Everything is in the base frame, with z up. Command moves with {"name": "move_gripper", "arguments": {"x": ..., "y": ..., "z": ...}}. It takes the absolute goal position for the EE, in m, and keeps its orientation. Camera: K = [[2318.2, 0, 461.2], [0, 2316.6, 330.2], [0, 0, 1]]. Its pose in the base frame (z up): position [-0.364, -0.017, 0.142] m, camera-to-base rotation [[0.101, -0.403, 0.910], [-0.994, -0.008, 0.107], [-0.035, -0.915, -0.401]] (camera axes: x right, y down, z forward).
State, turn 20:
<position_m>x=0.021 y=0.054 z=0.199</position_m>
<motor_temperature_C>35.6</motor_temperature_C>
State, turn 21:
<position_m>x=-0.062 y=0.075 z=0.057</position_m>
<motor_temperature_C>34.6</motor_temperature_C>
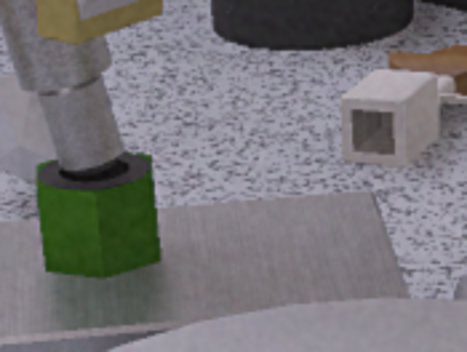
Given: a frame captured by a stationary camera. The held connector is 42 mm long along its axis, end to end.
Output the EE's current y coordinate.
0.075 m
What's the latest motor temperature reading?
34.6 C
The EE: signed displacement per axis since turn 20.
x=-0.083 y=0.021 z=-0.142
